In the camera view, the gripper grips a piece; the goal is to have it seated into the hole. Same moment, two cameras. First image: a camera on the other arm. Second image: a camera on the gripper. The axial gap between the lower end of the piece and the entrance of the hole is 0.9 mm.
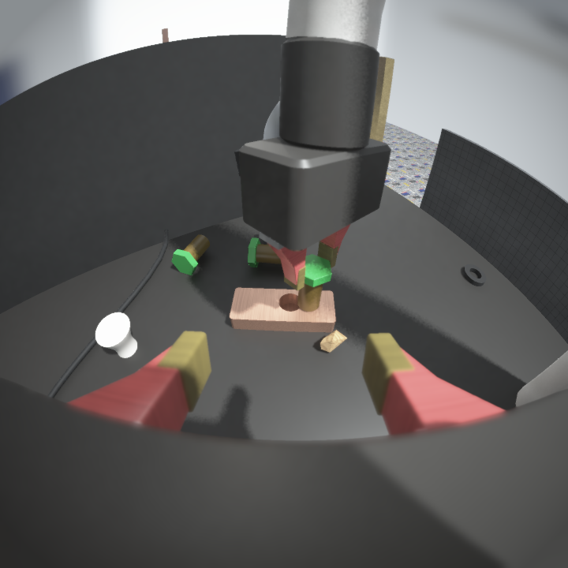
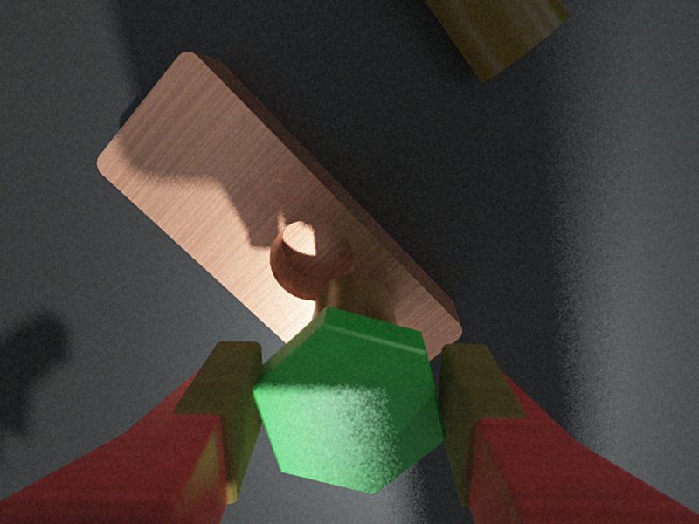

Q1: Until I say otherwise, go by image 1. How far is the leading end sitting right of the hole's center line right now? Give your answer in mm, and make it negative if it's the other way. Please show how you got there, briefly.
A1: Leading end at (308, 303), hole at (290, 302)
Gap along the axis ≈ 0.9 mm
Pushed straight in, it lands at (308, 303)
Its miss has a component of 18.1 px right
Scale that way ≈ 1.03 px/mm
Offset = 18.1 / 1.03 = 17.6 mm
Answer: 17.6

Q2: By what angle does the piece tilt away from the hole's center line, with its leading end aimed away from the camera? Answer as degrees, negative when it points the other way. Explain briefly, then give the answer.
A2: If it were straight, the piece would be seen about 39° from end-on
It's seen about 43° from end-on
Its tail end leans 43 - 39 = 4° farther from the camera, so its leading end points closer to the camera
Answer: -4
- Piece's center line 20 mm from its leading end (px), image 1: (310, 288)
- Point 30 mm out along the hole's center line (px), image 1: (291, 280)
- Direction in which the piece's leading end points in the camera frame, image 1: [-0.03, 0.72, 0.69]
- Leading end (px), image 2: (354, 311)
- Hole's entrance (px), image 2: (311, 261)
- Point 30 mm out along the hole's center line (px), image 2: (287, 309)
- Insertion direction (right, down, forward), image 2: [0.08, -0.32, 0.94]
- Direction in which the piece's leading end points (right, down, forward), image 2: [0.02, -0.29, 0.96]
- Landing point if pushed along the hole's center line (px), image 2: (354, 309)
